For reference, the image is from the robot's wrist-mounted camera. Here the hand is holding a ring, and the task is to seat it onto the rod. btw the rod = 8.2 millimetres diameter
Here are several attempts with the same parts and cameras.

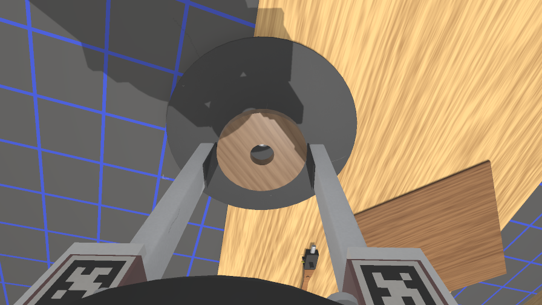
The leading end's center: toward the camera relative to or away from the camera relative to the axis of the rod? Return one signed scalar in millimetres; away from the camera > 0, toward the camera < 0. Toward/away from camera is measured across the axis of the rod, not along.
+0.4
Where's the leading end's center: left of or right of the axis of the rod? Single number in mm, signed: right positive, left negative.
-0.9
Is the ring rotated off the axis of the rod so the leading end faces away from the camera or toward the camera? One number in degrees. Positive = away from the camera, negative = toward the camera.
-0.3
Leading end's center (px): (261, 149)
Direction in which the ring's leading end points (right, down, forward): [-0.05, -0.50, 0.87]

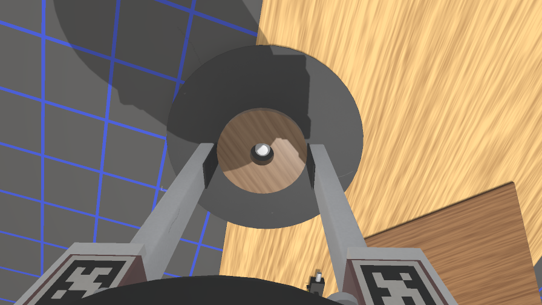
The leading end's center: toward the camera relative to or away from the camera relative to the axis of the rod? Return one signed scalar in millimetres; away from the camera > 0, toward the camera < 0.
0.0
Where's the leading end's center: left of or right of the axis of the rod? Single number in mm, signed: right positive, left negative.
0.0
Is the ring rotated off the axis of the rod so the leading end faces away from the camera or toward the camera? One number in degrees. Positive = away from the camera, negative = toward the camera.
0.0
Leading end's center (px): (262, 150)
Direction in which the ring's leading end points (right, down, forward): [0.02, -0.39, 0.92]
